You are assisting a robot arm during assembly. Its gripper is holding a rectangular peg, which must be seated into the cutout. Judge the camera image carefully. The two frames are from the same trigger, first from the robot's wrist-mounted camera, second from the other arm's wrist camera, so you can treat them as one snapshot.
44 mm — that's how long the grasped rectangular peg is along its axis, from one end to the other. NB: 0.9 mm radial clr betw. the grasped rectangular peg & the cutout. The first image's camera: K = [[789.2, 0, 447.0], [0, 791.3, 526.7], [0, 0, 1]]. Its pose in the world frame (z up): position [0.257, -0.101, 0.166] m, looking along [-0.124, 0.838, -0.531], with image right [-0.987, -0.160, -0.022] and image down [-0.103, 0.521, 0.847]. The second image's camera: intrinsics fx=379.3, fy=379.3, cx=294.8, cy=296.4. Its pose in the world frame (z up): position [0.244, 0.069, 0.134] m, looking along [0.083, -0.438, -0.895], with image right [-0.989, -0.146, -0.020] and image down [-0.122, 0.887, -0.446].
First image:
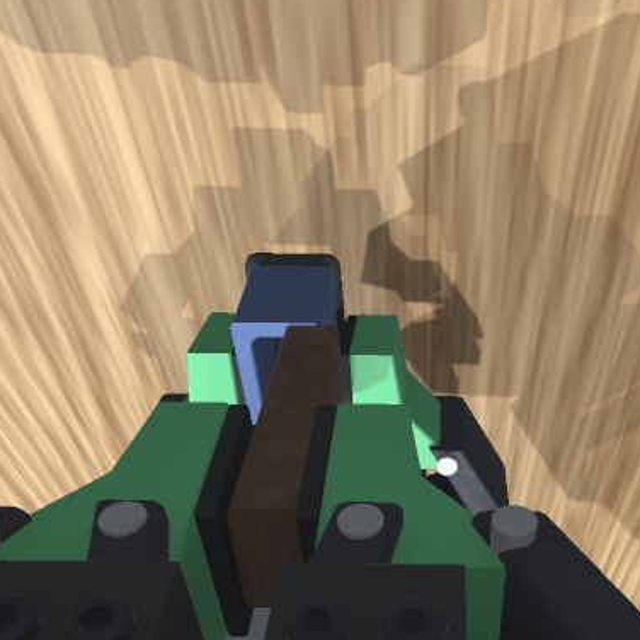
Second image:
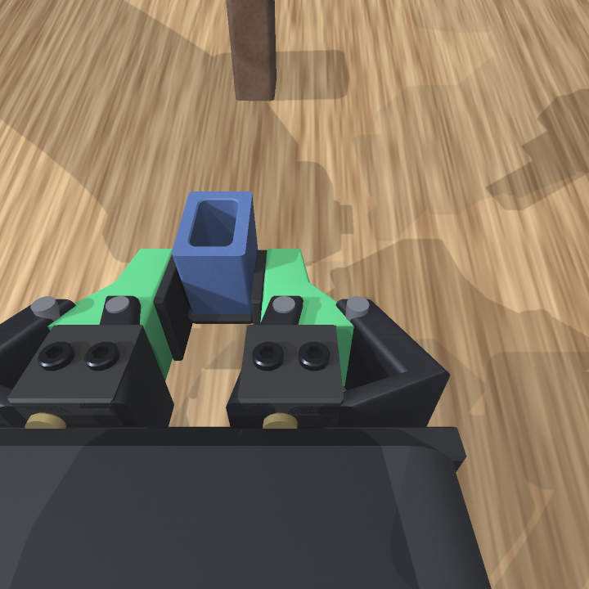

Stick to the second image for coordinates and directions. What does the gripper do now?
Tilt the rectangular peg's rear end 5° nearer to the camera, pivoting on its leading end. Shift the rectangular peg 13.6 mm to the left and 15.2 mm nearer to the camera. Then slide it straight in.
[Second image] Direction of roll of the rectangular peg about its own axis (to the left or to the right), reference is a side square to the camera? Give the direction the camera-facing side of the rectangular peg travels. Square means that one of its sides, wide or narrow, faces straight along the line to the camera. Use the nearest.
left
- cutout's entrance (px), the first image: [283, 377]
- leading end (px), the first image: [316, 370]
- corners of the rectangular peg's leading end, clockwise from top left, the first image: [284, 324], [338, 325], [345, 412], [295, 412]
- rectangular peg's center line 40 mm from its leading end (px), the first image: [277, 539]
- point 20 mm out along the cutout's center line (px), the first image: [266, 443]
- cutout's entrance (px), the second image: [214, 220]
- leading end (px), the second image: [257, 88]
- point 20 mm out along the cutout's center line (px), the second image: [198, 141]
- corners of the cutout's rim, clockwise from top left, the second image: [199, 198], [238, 198], [231, 245], [187, 245]
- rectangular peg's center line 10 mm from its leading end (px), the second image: [254, 34]
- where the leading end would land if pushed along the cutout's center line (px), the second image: [263, 178]
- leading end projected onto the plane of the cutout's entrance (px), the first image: [331, 296]
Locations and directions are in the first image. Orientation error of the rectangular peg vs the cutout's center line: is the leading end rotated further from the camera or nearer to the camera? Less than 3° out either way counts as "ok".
further
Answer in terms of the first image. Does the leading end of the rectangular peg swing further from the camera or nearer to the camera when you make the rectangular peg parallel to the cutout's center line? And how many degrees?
nearer, 5°
